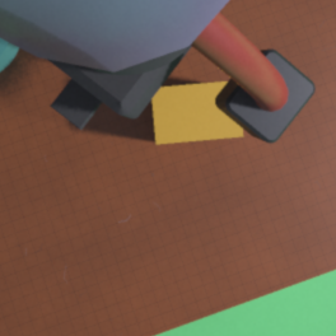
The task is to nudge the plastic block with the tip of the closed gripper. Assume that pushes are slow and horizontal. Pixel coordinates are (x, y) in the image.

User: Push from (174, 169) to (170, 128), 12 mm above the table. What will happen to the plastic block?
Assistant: It slides, and turns clockwise by about 25° (seen from above).

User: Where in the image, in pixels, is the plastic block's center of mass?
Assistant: (195, 113)
